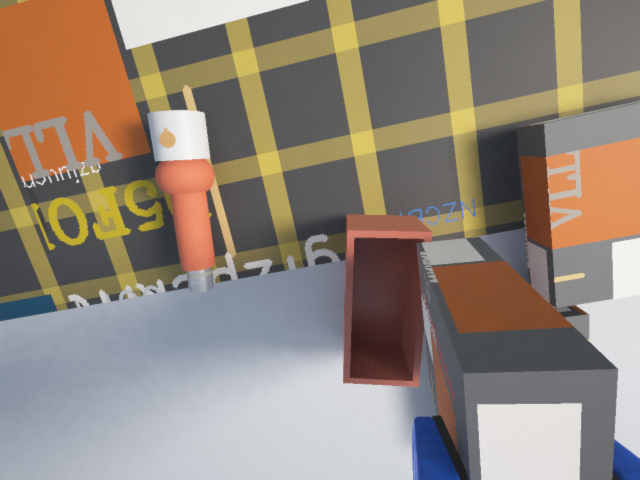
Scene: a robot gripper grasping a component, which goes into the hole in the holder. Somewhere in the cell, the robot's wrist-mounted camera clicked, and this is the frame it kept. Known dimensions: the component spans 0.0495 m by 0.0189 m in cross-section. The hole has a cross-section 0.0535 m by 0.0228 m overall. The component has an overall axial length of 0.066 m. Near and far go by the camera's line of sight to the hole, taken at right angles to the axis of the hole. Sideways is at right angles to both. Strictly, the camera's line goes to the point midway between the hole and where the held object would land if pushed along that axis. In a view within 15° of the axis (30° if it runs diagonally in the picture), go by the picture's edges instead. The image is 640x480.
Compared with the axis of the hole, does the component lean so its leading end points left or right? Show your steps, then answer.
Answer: Leading end at (452, 311)
50 mm back along its center line: (503, 431)
If it were straight, that would be at (531, 428)
The difference has a component of 26.9 px left
At about 5.4 px/mm, that's 26.9 / 5.4 = 5.0 mm
Its rear end leans asin(5.0 / 50) = 6° that way, so its leading end points right
=> Right

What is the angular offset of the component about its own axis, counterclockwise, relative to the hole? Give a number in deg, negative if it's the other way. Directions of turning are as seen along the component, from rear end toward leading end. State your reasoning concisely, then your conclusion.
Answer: Across its leading end, its midline runs from (423, 313) to (483, 309)
Matched to the hole, that would run from (423, 309) to (482, 313)
So it's rolled about 9° counterclockwise
=> +9

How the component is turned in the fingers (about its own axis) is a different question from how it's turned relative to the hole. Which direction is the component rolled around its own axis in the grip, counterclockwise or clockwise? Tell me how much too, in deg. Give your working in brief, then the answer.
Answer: Across its leading end, its midline runs from (423, 313) to (483, 309)
Square in the fingers, that would run from (423, 309) to (482, 313)
So it's rolled about 9° counterclockwise
=> Counterclockwise, 9°

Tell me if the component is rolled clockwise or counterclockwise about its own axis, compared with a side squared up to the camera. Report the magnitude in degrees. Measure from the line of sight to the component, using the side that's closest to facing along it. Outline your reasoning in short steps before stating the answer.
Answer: Across its leading end, its midline runs from (423, 313) to (483, 309)
Square to the camera, that would run from (424, 320) to (481, 302)
So it's rolled about 17° clockwise
=> Clockwise, 17°
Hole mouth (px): (384, 312)
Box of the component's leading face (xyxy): [416, 236, 486, 376]
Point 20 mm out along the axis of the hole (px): (392, 343)
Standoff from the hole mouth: 3.4 mm
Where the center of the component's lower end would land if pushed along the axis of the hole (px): (449, 307)
